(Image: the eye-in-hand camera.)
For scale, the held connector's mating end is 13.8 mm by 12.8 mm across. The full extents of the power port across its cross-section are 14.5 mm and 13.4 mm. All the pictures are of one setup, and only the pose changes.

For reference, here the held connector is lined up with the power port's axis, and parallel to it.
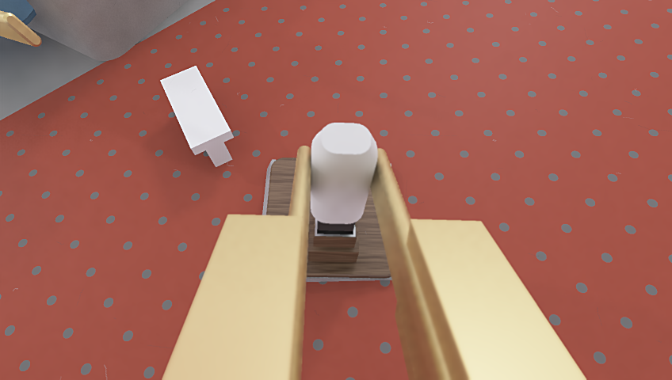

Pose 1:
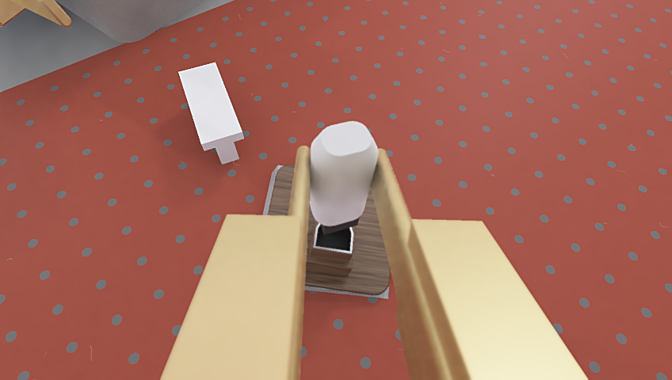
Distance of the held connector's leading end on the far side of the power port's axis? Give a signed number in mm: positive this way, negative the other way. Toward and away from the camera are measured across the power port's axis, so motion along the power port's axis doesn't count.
2

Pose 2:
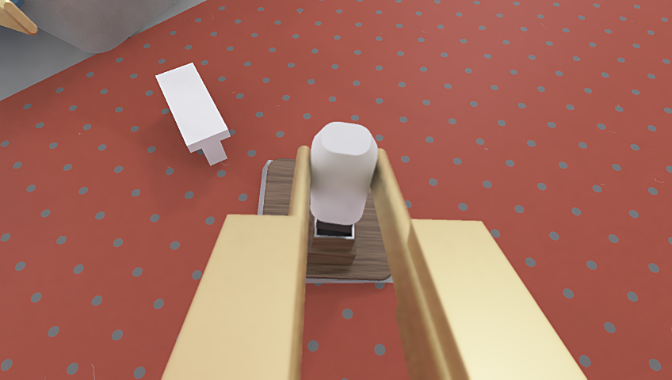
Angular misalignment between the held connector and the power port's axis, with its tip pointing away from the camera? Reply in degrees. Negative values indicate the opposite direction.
1.4
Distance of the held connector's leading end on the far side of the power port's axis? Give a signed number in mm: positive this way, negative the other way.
0

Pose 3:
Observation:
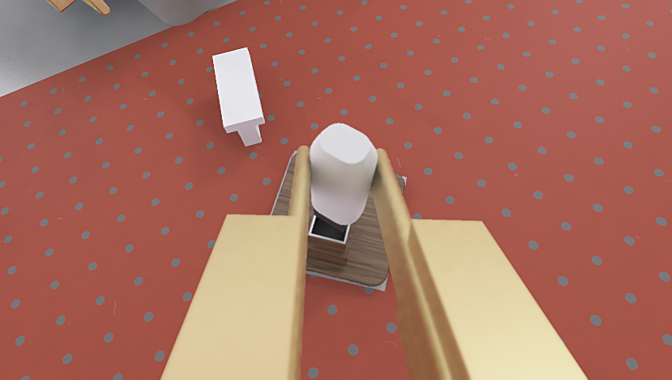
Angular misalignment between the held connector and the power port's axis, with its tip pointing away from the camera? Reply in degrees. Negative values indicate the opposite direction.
0.0
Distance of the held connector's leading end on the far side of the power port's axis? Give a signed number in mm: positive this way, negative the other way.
0

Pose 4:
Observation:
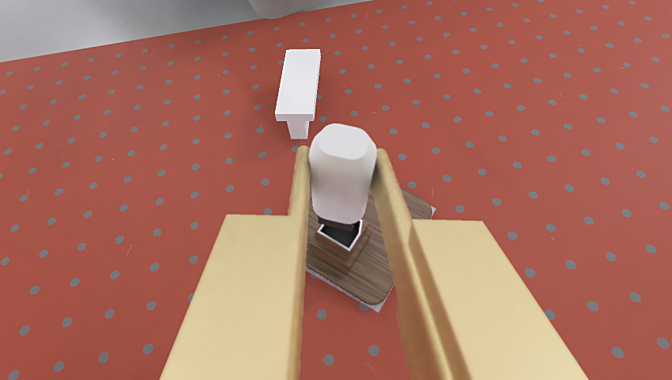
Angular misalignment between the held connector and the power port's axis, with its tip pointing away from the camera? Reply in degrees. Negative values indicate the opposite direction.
1.5
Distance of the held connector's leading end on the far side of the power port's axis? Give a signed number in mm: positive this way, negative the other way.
0

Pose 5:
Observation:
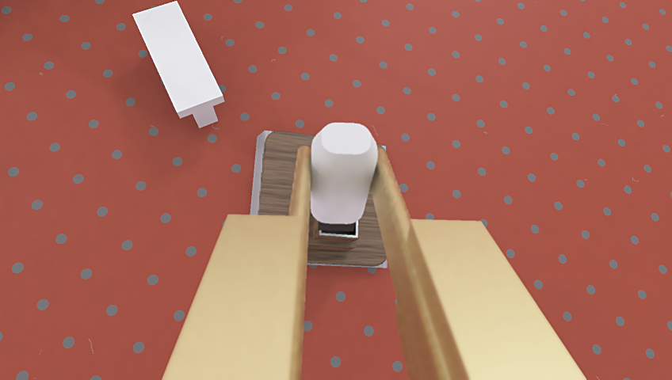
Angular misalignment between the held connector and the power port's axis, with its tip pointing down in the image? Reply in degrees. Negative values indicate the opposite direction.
14.3
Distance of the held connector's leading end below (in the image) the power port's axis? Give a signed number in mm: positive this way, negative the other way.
0

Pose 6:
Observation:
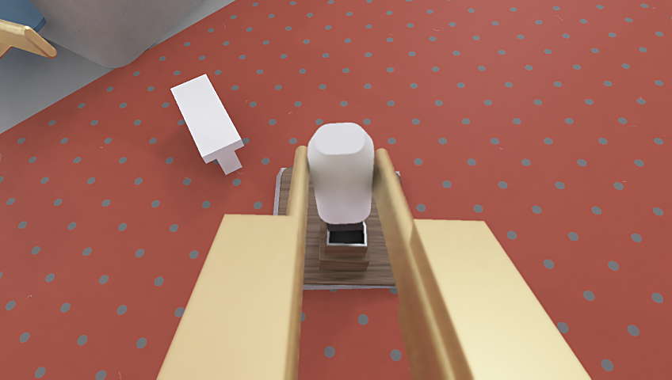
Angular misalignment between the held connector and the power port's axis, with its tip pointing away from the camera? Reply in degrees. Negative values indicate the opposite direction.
1.3
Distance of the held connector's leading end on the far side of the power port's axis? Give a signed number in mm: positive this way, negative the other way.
2

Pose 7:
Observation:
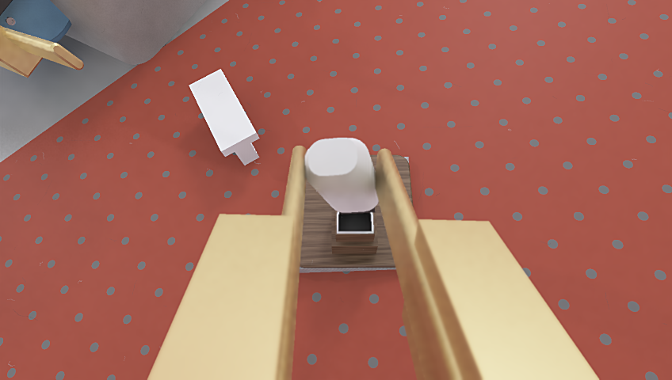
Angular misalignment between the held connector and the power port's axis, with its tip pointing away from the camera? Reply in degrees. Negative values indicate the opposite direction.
11.4
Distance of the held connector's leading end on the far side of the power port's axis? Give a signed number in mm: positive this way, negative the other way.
2
